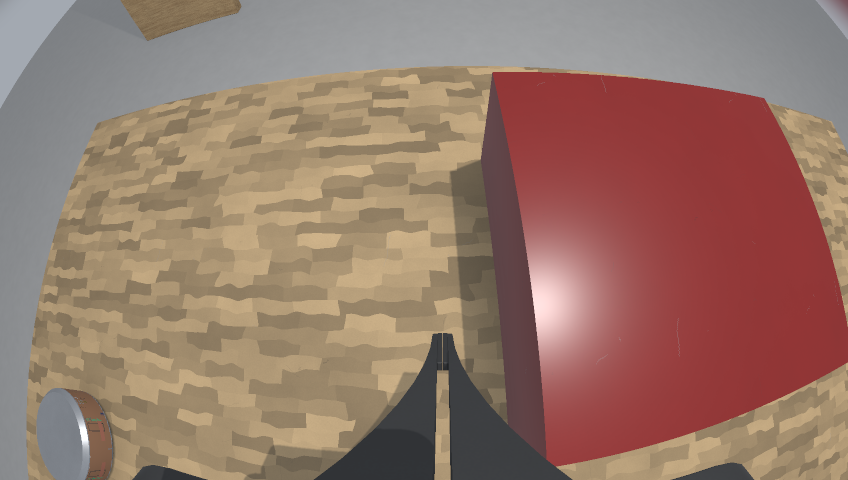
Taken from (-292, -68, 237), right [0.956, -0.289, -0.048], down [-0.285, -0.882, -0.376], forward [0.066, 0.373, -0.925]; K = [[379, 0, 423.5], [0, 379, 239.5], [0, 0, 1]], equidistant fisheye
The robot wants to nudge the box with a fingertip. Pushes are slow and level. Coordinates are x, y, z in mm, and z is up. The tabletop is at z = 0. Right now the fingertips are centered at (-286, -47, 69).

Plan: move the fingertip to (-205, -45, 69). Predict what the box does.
It slides along with almost no turn.
